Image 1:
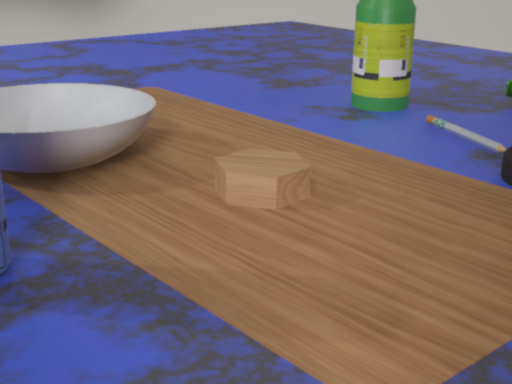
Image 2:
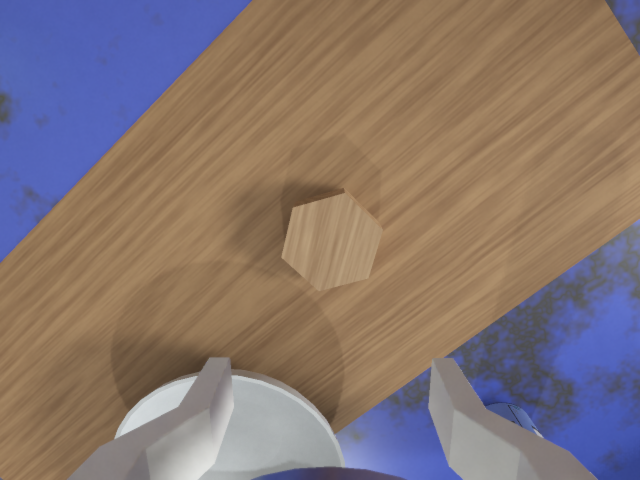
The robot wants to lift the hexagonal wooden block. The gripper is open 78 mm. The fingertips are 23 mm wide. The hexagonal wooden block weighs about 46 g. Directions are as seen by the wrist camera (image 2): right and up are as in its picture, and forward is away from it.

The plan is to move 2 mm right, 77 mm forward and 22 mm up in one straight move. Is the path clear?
Yes
